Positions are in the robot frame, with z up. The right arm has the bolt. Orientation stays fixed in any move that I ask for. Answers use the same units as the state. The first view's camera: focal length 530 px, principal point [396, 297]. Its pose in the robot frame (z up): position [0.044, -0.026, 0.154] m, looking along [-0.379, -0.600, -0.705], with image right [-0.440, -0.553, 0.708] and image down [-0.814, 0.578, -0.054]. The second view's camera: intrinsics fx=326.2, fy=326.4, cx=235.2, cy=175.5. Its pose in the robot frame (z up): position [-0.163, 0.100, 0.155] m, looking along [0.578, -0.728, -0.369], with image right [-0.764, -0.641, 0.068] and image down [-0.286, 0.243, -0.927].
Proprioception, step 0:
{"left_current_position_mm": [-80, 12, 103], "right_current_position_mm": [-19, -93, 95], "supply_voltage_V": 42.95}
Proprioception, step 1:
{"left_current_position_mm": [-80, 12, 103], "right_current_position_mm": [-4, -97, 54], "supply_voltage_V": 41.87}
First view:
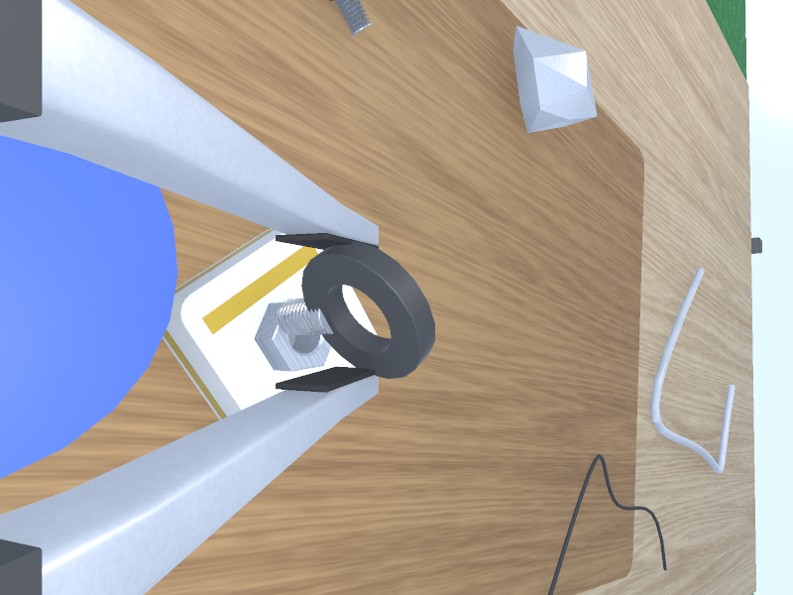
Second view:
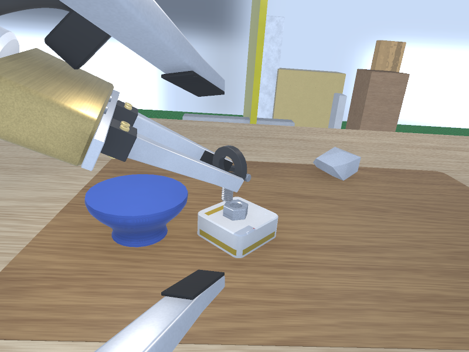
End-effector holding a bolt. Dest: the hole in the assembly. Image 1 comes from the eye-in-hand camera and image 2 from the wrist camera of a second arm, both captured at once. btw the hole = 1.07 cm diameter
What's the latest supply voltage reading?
41.87 V
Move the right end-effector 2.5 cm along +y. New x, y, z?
[-4, -72, 54]
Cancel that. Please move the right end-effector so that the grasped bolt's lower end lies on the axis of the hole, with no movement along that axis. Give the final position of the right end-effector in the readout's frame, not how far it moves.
[-12, -100, 54]
